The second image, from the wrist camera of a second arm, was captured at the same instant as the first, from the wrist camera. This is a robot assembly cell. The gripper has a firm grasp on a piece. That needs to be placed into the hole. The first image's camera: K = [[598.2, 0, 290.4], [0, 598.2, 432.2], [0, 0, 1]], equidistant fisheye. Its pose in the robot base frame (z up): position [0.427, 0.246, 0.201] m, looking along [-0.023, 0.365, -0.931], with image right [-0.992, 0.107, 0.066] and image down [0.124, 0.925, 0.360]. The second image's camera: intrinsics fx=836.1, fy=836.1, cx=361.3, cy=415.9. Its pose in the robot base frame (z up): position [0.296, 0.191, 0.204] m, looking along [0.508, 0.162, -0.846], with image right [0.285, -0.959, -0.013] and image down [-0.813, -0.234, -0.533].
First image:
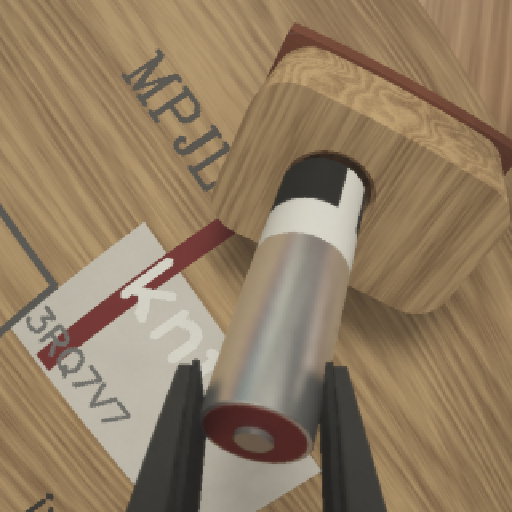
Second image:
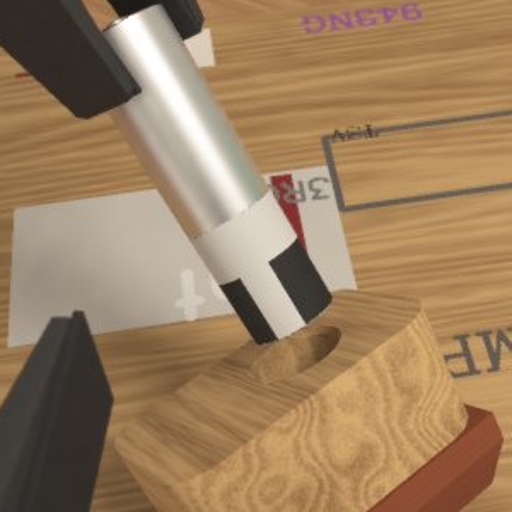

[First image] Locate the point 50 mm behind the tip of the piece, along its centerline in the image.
(279, 347)
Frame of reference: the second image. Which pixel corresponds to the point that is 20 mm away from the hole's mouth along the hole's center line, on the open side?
(256, 281)
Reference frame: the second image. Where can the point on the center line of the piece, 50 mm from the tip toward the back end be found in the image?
(172, 122)
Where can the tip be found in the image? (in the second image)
(294, 320)
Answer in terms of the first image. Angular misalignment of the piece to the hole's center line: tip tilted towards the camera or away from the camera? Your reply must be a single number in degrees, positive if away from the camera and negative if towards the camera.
-7
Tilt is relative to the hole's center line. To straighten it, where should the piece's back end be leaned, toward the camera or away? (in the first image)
It should be leaned toward the camera.
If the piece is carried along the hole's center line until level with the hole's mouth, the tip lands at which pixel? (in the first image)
(328, 175)
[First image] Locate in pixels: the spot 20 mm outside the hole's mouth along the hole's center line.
(315, 233)
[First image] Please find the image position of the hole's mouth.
(328, 192)
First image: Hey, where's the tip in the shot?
(323, 192)
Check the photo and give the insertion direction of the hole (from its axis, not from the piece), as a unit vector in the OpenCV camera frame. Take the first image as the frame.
[0.20, -0.79, 0.58]
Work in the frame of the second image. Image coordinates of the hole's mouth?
(294, 353)
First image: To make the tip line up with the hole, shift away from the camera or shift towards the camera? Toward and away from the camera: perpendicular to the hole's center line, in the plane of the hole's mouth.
away
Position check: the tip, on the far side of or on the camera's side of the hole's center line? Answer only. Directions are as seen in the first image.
camera's side
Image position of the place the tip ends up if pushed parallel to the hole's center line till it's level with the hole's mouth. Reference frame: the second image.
(310, 351)
